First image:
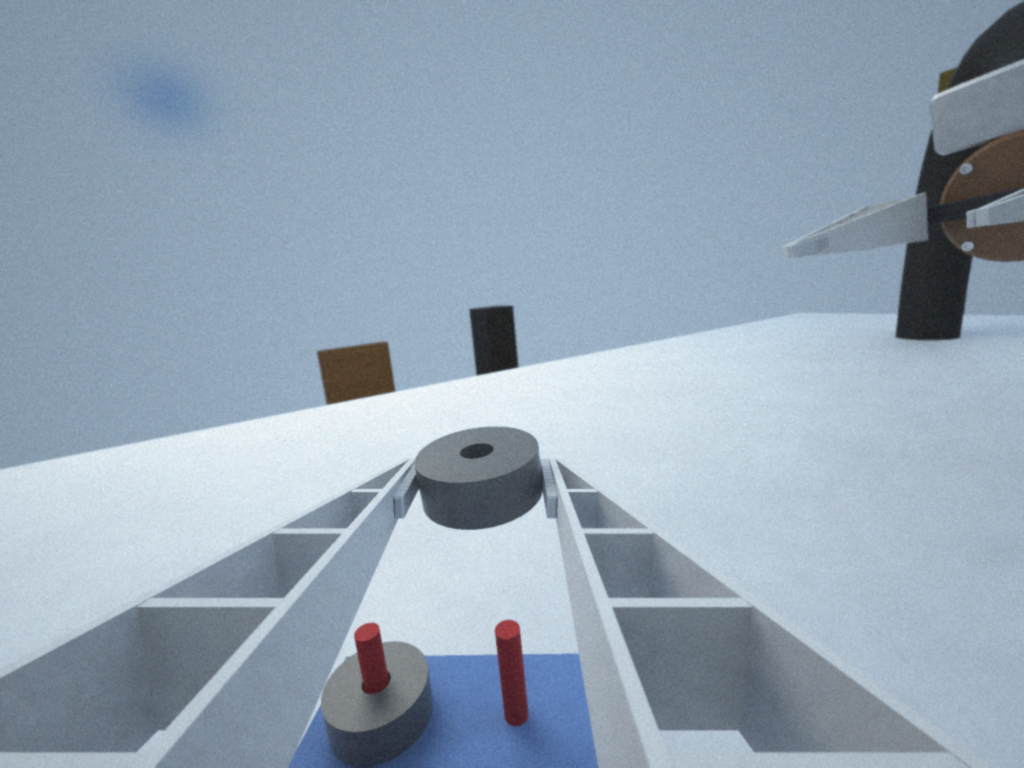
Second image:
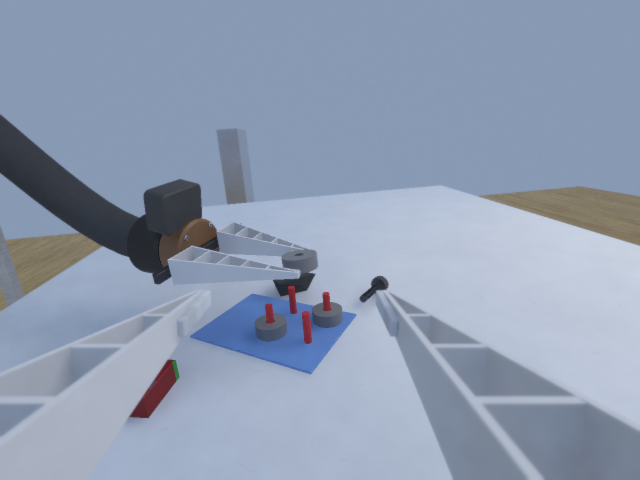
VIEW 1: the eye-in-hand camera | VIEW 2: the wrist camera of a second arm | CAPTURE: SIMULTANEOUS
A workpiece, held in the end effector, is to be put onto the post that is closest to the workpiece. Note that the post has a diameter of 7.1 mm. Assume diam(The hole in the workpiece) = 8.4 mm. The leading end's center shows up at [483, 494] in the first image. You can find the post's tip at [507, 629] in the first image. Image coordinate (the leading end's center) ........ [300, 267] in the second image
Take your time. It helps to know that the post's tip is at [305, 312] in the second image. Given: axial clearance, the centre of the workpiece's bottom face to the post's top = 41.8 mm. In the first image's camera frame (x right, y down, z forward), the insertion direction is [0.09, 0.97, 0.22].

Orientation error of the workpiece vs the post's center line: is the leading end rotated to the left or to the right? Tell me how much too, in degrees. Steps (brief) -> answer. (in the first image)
Leading end at [483, 494]
10 mm back along its center line: [477, 458]
If it were straight, that would be at [479, 457]
The difference has a component of 1.3 px to the left
At about 4.06 px/mm, that's 1.3 / 4.06 = 0.3 mm
Its tail end leans asin(0.3 / 10) = 2° that way, so its leading end points to the right
Final answer: right, 2 degrees

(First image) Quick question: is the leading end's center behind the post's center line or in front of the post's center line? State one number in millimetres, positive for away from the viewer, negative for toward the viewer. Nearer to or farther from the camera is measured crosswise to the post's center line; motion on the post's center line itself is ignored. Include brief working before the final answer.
The first image: leading end at [483, 494], post at [507, 629]
The second image: leading end at [300, 267], post at [305, 312]
Let g be the gap along the axis, d the offset away from the first image's camera, and s the offset to the right in the first image
s ≈ -2.4 mm
In the first image it looks 30.5 mm out along the axis: 0.76 g + 0.66 d + 0.01 s = 30.5
In the second image it looks 37.9 mm out along the axis: 0.87 g - 0.18 d - 0.45 s = 37.9
Solving: g = 41.9 mm, d = -2.0 mm
Final answer: -2.0

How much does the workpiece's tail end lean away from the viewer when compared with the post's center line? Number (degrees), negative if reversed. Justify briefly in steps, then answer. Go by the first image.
If it were straight, the workpiece would be seen about 64° from end-on
It's seen about 60° from end-on
Its tail end leans 64 - 60 = 4° toward the viewer, so its leading end points away from the viewer
Final answer: -4
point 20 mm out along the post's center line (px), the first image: [500, 565]
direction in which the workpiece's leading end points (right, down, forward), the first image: [0.11, 0.95, 0.29]
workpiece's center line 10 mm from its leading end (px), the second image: [299, 256]
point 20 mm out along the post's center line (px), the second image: [303, 292]
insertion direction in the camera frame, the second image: [0.07, 0.96, 0.28]
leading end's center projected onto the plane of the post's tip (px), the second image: [304, 311]
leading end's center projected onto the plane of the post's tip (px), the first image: [499, 634]
